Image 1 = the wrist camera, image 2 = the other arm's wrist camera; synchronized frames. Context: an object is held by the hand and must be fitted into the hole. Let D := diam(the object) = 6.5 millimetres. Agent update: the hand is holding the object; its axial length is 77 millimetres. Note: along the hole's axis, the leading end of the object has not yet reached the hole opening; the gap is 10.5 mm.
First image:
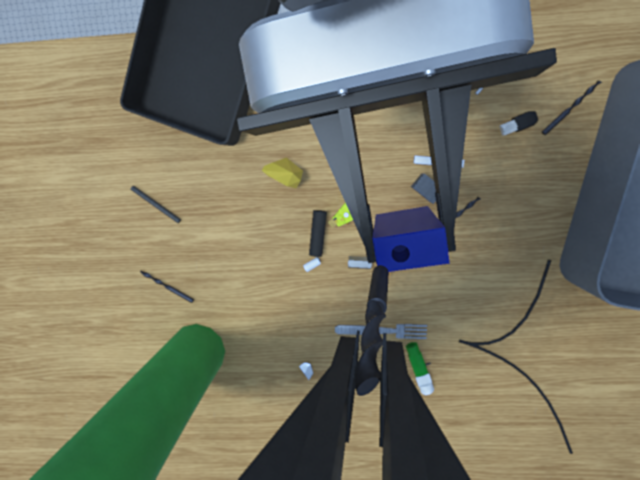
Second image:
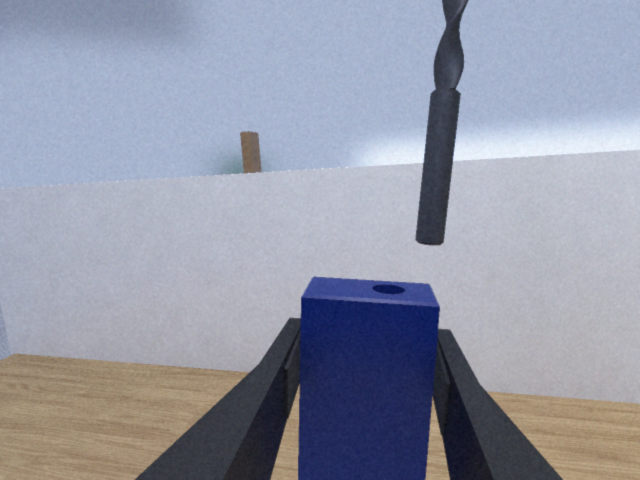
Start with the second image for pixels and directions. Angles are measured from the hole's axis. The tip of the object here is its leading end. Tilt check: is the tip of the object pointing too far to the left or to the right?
left
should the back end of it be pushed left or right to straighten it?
left
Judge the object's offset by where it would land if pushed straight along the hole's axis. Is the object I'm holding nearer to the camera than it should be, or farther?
It's farther than it should be.
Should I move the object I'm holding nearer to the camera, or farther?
I should move it nearer.
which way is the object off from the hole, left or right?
right
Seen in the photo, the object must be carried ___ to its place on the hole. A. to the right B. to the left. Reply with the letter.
B
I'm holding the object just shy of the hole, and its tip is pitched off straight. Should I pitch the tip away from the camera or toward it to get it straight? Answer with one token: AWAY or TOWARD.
AWAY
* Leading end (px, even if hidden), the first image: (380, 272)
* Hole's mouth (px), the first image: (400, 253)
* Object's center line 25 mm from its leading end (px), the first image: (377, 296)
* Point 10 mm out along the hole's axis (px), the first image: (401, 260)
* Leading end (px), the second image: (429, 243)
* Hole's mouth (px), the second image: (388, 289)
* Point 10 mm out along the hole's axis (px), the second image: (391, 247)
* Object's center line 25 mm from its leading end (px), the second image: (441, 134)
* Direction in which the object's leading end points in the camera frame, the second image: [-0.07, 0.99, 0.15]
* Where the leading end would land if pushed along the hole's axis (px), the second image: (425, 286)
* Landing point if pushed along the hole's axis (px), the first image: (380, 265)
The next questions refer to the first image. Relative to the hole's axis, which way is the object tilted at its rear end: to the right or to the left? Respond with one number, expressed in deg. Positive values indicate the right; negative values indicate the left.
-1.7
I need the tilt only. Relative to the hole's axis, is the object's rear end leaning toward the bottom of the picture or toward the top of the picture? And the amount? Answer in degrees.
2.9° down
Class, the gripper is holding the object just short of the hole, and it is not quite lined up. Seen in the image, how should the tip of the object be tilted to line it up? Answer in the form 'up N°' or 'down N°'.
down 2.9°
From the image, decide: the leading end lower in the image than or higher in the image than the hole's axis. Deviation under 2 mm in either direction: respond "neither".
Lower
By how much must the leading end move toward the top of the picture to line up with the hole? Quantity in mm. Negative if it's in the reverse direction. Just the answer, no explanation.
5
